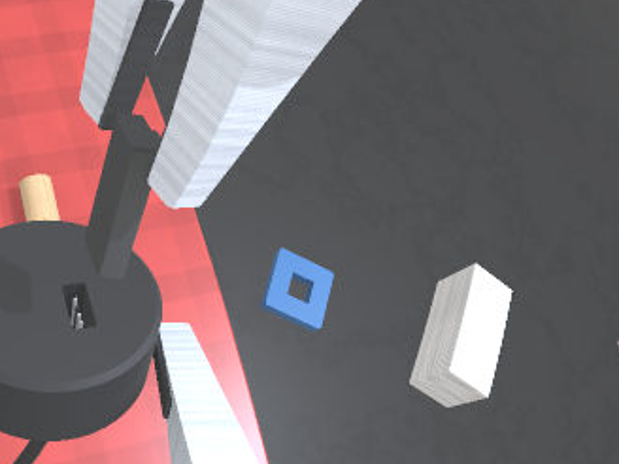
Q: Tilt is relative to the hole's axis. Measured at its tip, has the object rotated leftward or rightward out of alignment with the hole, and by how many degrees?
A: Leftward, 7°
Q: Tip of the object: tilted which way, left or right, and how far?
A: 7° to the left
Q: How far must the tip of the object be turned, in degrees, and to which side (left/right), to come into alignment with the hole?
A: 7 degrees, right
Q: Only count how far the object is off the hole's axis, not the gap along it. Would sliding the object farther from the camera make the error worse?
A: No
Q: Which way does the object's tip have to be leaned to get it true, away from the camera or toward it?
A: Away
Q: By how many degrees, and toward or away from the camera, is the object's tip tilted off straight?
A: 8 degrees, toward the camera.
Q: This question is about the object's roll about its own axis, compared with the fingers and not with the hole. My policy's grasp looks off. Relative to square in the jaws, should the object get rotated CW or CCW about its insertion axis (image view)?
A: CCW
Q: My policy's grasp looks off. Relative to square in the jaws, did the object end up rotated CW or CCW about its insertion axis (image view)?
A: CW
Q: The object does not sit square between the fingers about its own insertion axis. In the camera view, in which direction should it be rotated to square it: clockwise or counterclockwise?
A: Counterclockwise
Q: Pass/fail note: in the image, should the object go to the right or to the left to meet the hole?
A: To the left
